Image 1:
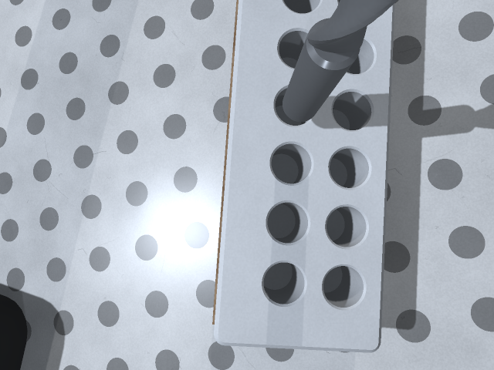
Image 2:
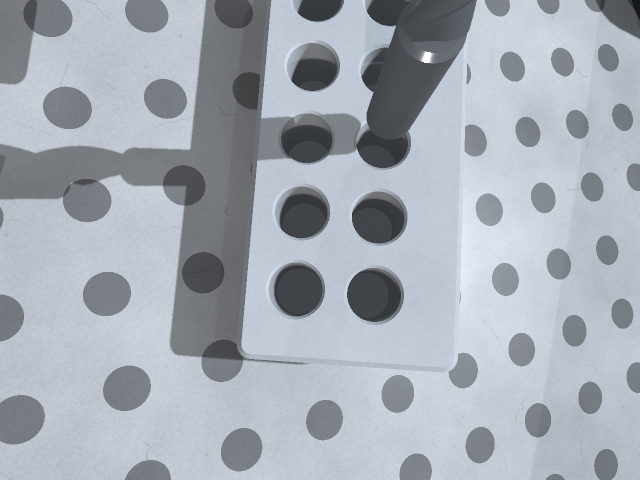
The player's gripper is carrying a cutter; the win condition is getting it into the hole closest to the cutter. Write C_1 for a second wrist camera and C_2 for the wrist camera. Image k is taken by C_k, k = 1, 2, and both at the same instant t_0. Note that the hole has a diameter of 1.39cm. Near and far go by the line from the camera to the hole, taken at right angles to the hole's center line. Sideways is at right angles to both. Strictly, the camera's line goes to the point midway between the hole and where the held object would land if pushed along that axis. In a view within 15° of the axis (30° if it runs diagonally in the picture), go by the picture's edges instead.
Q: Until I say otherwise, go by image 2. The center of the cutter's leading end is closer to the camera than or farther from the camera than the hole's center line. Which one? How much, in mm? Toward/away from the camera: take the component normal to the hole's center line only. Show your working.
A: Image 2: leading end at (388, 118), hole at (382, 142)
Image 1: leading end at (299, 105), hole at (295, 105)
Let g be the gap along the axis, d the offset away from image 2's camera, and s the offset to the right in image 2
s ≈ -0.6 mm
In image 2 it looks 5.8 mm out along the axis: 0.34 g + 0.94 d + 0.01 s = 5.8
In image 1 it looks 0.7 mm out along the axis: 0.33 g - 0.92 d - 0.21 s = 0.7
Solving: g = 9.4 mm, d = 2.8 mm
Answer: farther, 2.8 mm

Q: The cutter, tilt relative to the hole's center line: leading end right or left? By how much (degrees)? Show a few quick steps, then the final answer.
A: Leading end at (388, 118)
30 mm back along its center line: (416, 61)
If it were straight, that would be at (411, 57)
The difference has a component of 6.4 px right
At about 5.42 px/mm, that's 6.4 / 5.42 = 1.2 mm
Its rear end leans asin(1.2 / 30) = 2° that way, so its leading end points left
Answer: left, 2°

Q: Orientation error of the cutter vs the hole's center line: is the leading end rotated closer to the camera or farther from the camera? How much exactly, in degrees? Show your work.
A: Leading end at (388, 118)
30 mm back along its center line: (416, 61)
If it were straight, that would be at (411, 57)
The difference has a component of 2.1 px closer to the camera
At about 5.11 px/mm, that's 2.1 / 5.11 = 0.4 mm
Its rear end leans asin(0.4 / 30) = 1° that way, so its leading end points farther from the camera
Answer: farther, 1°
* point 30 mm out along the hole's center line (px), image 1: (317, 72)
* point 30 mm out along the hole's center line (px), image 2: (401, 93)
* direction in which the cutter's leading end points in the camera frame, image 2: [-0.03, 0.10, 0.99]
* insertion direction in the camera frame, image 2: [0.00, 0.12, 0.99]
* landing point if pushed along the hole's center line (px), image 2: (383, 132)
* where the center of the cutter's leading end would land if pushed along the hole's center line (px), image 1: (294, 113)

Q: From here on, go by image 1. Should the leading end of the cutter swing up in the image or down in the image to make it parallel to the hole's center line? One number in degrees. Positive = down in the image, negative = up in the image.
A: -2
